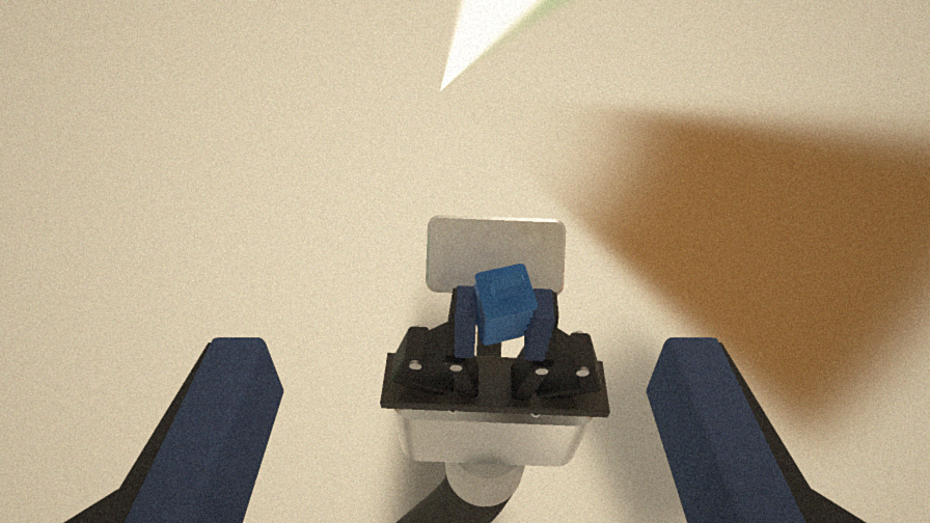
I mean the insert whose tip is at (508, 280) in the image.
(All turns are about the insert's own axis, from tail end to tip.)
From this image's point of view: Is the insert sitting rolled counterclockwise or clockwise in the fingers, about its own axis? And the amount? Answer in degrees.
counterclockwise, 16°
